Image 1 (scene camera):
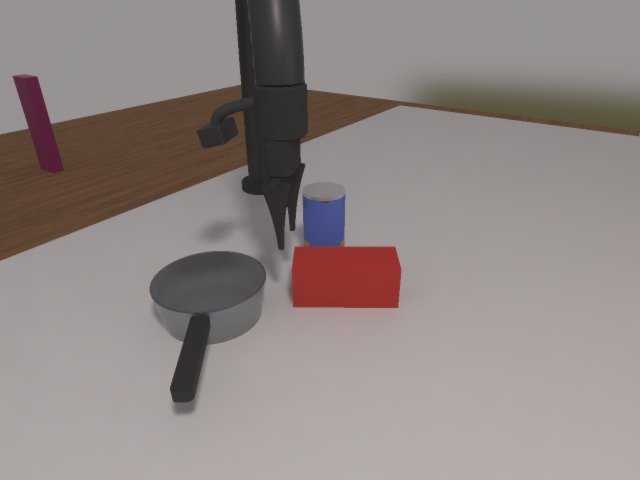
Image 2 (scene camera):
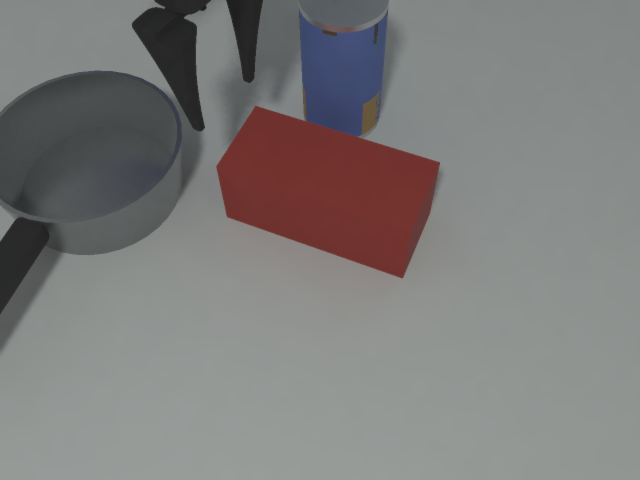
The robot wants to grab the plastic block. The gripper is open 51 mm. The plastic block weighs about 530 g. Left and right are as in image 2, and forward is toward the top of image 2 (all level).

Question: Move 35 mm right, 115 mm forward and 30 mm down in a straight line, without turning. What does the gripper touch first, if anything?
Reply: Nothing
